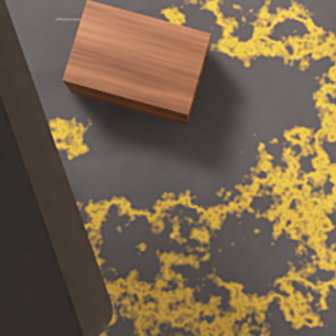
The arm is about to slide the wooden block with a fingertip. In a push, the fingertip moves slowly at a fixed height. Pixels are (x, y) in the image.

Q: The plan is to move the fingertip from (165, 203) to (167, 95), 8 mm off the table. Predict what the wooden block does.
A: It slides, and turns counterclockwise by about 30° (seen from above).

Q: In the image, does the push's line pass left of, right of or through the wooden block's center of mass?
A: Right of it

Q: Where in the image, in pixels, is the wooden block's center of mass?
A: (138, 64)

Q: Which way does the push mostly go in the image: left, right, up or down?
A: up
